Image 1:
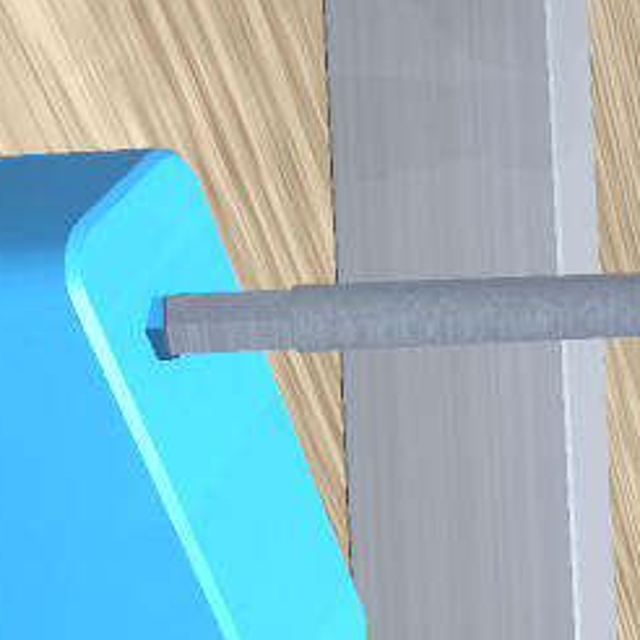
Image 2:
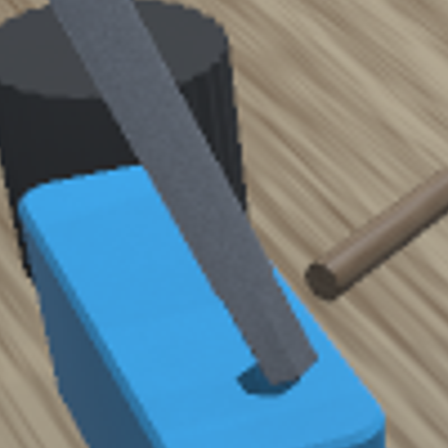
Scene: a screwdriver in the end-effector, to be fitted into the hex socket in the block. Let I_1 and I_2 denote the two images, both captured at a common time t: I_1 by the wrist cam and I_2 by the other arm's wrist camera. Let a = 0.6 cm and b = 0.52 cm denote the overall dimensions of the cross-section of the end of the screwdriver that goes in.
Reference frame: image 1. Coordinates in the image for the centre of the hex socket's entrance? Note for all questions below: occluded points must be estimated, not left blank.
(166, 328)
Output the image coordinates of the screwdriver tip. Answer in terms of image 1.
(167, 324)
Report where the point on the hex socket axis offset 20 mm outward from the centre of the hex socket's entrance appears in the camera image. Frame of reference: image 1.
(391, 317)
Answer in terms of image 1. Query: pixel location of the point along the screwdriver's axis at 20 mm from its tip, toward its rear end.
(417, 313)
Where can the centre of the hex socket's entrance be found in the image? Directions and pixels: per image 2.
(267, 379)
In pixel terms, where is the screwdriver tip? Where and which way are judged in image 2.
(292, 368)
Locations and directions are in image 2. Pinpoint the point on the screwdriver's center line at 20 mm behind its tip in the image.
(192, 186)
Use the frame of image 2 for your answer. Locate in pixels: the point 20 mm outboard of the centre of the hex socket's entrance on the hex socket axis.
(246, 191)
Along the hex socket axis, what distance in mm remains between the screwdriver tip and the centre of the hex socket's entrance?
1.6 mm
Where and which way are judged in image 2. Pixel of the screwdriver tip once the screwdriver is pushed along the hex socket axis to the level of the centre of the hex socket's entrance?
(293, 382)
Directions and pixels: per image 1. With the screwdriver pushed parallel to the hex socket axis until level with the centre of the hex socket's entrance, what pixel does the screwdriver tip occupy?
(148, 325)
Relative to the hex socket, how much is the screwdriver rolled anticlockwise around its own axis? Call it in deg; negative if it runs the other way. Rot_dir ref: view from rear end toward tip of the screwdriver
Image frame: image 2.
-1
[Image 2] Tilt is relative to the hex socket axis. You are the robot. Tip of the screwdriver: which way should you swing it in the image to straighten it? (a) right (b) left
b
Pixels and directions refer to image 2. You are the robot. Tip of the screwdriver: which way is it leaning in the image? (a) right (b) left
a
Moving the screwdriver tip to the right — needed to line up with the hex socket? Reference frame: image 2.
no
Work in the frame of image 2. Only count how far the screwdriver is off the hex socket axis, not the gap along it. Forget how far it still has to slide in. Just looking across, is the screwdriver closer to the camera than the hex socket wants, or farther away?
closer
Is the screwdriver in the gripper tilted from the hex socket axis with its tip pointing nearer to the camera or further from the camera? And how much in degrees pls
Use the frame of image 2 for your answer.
nearer, 6 degrees
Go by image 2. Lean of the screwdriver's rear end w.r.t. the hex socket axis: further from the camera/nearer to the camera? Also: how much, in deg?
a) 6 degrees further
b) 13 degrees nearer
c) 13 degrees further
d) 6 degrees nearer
a
